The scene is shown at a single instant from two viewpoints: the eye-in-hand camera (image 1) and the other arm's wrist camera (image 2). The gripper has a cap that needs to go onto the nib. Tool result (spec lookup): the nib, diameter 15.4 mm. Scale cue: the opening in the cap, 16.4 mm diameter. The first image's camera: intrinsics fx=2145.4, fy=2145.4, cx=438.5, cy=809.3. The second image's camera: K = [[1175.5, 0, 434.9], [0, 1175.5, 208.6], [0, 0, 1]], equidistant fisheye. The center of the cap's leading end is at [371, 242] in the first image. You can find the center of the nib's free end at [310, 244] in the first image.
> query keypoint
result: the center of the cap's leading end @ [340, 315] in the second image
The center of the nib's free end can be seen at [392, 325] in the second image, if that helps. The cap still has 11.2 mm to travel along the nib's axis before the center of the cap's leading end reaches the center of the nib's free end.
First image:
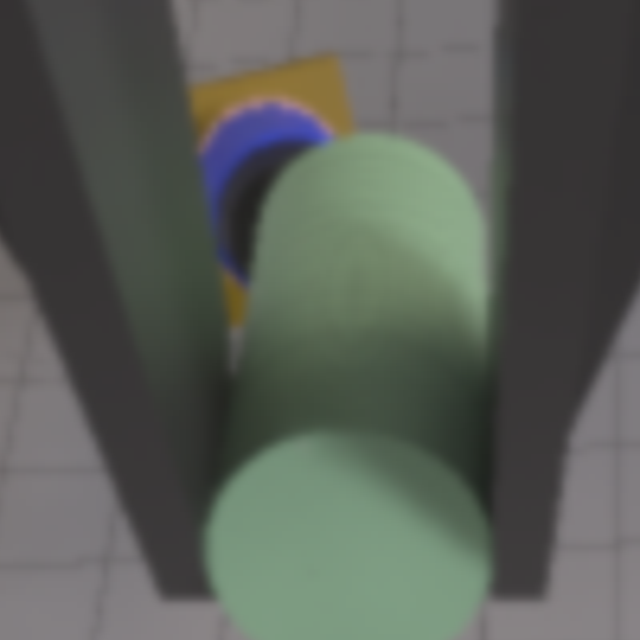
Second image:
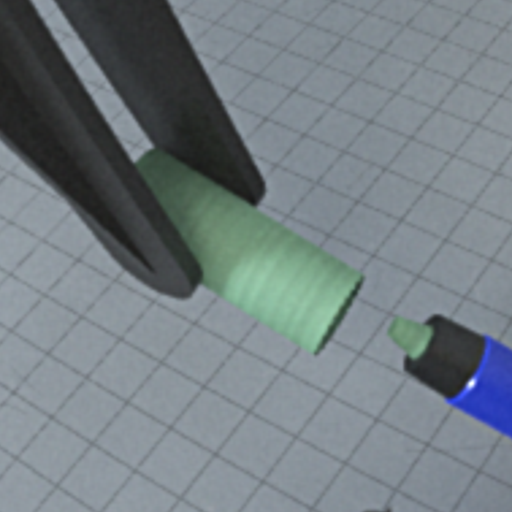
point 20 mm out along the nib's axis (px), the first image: [329, 276]
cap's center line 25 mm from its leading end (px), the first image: [362, 379]
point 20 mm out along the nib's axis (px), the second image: [310, 277]
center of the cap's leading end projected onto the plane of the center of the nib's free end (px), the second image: [387, 342]
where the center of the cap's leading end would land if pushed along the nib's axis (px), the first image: [358, 225]

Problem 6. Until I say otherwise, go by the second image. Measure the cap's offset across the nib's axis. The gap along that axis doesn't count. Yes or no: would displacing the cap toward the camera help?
No

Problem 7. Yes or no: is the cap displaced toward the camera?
Yes

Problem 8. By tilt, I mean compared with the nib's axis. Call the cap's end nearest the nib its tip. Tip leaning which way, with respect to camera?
Toward the camera.

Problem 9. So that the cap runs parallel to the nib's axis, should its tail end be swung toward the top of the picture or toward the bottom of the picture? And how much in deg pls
1° down

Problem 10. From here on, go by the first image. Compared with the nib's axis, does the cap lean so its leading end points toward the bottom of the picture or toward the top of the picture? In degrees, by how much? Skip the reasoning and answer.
16° up
